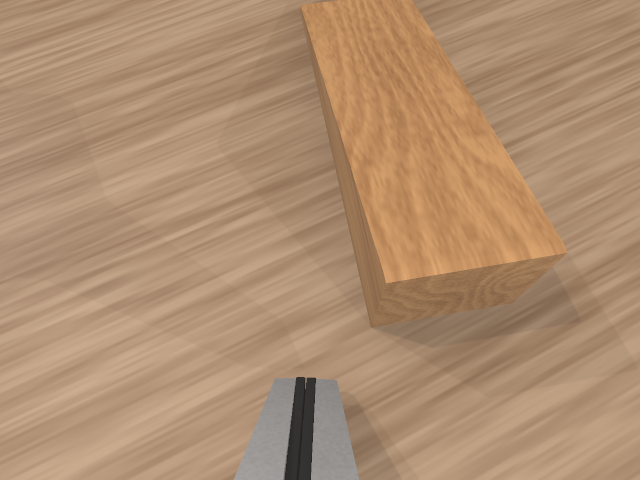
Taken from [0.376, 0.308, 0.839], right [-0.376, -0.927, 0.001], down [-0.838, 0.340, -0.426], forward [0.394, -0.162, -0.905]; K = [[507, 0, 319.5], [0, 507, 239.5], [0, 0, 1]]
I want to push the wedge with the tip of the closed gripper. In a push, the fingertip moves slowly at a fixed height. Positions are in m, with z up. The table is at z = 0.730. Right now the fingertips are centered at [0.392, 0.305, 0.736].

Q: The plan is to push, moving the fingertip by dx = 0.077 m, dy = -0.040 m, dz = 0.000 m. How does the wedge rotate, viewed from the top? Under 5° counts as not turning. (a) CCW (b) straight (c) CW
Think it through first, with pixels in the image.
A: The push goes from [305, 388] to [339, 60].
In the image, it goes mostly up.
The center of mass is at [409, 157]. Projected to the push's height, it's at [407, 166].
The push's line passes left of the center of mass.
Pushing up, left of the center of mass, turns it clockwise.
Answer: c
